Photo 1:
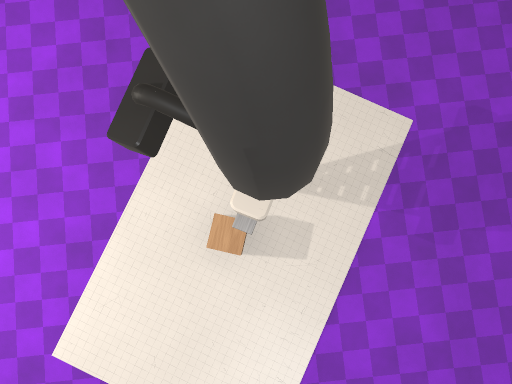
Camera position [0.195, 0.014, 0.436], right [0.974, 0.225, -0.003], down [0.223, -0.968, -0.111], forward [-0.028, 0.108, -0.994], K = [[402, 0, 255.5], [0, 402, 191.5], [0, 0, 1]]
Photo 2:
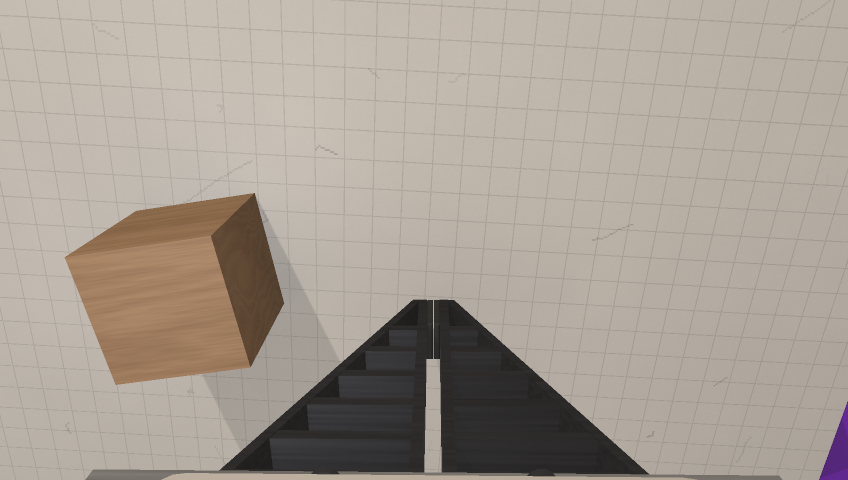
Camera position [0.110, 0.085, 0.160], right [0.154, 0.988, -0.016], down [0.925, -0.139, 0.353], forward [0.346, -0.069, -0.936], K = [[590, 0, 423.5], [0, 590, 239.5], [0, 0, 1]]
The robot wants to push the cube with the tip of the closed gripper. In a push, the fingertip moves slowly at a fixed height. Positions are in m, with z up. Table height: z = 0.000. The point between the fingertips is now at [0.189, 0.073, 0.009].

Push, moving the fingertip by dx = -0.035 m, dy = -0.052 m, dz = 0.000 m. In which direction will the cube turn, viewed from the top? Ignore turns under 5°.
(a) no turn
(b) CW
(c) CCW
c

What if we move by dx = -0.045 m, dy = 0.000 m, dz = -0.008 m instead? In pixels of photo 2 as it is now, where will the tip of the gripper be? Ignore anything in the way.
[409, 157]
